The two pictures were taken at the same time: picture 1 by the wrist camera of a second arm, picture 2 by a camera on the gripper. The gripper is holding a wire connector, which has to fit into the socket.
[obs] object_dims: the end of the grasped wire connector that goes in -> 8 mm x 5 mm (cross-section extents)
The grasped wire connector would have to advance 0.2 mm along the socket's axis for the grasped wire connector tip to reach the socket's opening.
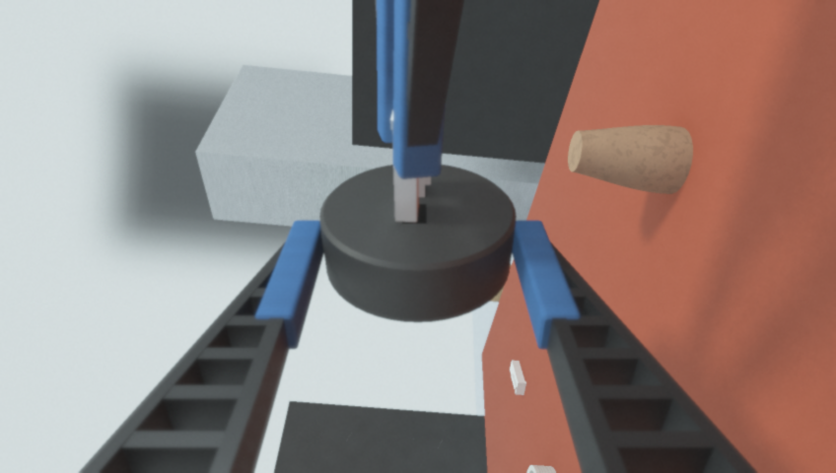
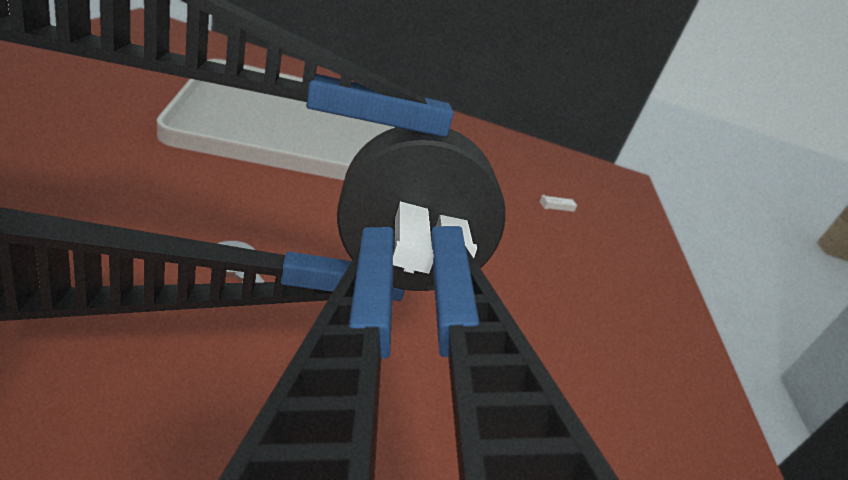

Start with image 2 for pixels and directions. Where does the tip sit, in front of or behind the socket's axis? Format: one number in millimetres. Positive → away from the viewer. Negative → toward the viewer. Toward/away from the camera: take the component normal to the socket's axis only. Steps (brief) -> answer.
Image 2: tip at [411, 212], socket at [410, 218]
Image 1: tip at [407, 213], socket at [414, 213]
Let g be the gap along the axis, d the offset away from image 2's camera, and s the offset to the right in image 2
s ≈ 0.3 mm
In image 2 it looks -1.5 mm out along the axis: 0.45 g + 0.89 d = -1.5
In image 1 it looks 0.0 mm out along the axis: 0.84 g + 0.14 d + 0.52 s = 0.0
Solving: g = 0.1 mm, d = -1.7 mm
=> -1.7

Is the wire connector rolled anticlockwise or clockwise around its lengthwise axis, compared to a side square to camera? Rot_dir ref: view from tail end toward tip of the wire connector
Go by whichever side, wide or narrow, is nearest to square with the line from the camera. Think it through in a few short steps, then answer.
Across its tip, its midline runs from [397, 208] to [425, 216]
Square to the camera, that would run from [397, 213] to [425, 212]
So it's rolled about 18° clockwise
=> Clockwise

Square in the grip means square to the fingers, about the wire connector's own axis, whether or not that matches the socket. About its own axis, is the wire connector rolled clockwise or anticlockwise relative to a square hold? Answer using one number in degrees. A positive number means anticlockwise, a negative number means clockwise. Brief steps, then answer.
Across its tip, its midline runs from [397, 208] to [425, 216]
Square in the fingers, that would run from [397, 212] to [425, 212]
So it's rolled about 17° clockwise
=> -17

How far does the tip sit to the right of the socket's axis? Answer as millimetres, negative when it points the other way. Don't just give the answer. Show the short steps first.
Tip at [411, 212], socket at [410, 218]
Gap along the axis ≈ 0.2 mm
Pushed straight in, it lands at [411, 212]
Its miss has a component of 1.1 px to the right
Scale that way ≈ 3.59 px/mm
Offset = 1.1 / 3.59 = 0.3 mm
=> 0.3

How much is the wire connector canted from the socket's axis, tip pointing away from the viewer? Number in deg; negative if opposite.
0

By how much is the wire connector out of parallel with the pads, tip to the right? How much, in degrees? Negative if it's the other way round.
-1
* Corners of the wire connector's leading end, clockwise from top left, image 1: [398, 204], [418, 204], [416, 222], [395, 222]
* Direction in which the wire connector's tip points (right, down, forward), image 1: [0.00, 0.82, 0.58]
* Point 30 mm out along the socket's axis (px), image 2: [412, 276]
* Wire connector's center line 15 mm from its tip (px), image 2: [412, 238]
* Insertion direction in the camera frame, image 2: [-0.04, -0.48, 0.87]
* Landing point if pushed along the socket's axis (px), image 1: [407, 213]
